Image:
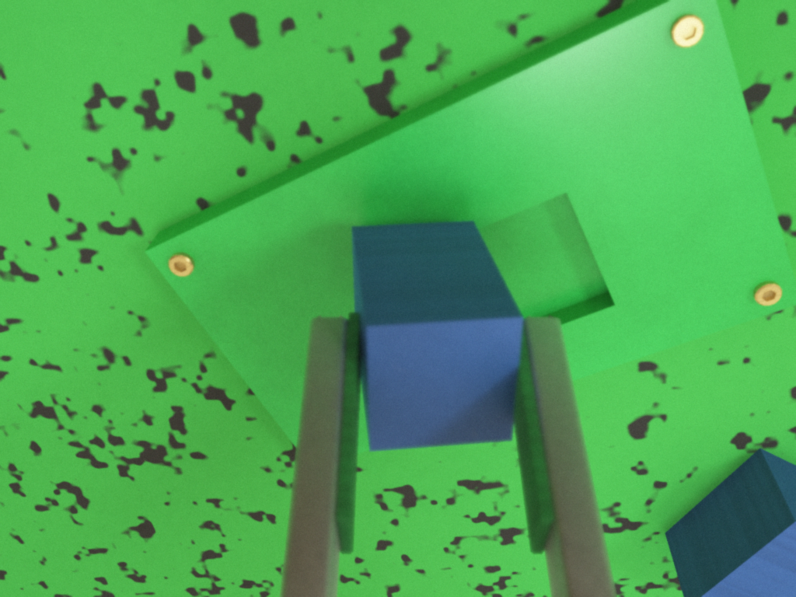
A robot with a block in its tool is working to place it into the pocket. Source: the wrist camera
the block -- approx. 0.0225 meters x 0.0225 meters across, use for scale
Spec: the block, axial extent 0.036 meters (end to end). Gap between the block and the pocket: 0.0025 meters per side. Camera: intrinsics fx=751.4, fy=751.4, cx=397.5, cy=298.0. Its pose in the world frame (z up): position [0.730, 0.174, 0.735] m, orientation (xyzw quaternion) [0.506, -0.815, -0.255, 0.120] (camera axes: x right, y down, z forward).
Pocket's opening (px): (525, 277)
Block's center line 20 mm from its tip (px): (428, 332)
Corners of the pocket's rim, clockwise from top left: (432, 248), (566, 192), (615, 305), (489, 351)
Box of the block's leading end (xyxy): [351, 220, 473, 332]
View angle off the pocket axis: 31.3 degrees
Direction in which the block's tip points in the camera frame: [-0.11, -0.48, 0.87]
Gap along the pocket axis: 7.0 mm
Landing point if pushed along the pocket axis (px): (414, 260)
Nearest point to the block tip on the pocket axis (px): (528, 296)
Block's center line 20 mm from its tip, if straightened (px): (407, 339)
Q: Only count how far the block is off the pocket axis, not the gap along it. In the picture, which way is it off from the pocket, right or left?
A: left
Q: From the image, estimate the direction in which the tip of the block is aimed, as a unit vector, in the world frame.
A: [0.02, 0.19, -0.98]
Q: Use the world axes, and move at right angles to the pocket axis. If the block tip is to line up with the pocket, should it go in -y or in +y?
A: -y
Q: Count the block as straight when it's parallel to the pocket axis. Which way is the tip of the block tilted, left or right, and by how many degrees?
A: Left, 10.3 degrees
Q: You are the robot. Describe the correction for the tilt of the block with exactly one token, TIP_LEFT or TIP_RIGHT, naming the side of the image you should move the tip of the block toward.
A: TIP_RIGHT
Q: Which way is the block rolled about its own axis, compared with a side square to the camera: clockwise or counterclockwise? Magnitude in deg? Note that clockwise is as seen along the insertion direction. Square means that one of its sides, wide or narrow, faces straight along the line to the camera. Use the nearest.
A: 14.5 degrees clockwise
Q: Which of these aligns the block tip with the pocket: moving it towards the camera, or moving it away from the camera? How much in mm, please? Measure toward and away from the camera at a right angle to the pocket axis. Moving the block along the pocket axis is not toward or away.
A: 4.9 mm away
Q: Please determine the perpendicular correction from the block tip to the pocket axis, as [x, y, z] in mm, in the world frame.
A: [-13.0, -18.2, 0.0]
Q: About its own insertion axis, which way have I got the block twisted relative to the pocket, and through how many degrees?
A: Clockwise, through 27.3 degrees.
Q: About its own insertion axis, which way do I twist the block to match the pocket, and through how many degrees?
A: Counterclockwise, through 27.3 degrees.
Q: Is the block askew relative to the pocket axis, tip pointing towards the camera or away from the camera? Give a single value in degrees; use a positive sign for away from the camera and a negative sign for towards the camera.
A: 3.2
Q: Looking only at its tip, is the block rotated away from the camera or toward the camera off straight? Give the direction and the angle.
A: Away from the camera, 3.2°
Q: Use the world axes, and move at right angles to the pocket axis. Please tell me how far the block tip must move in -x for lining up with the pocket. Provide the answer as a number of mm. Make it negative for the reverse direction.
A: 13.0
